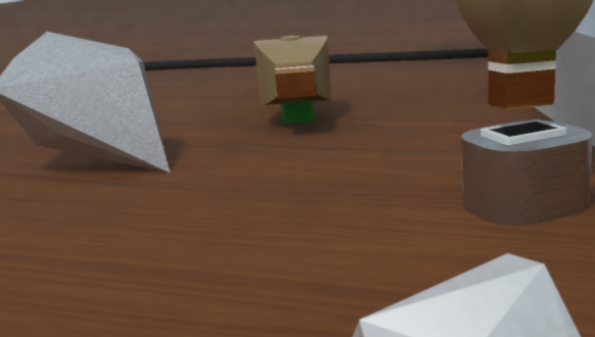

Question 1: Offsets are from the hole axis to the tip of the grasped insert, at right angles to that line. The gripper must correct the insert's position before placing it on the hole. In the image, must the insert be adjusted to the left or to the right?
To the right

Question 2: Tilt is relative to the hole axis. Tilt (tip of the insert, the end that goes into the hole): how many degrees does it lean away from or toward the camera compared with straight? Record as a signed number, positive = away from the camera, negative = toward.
-3°

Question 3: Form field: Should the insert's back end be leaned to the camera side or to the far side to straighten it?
The back end should be leaned 3° to the camera side.
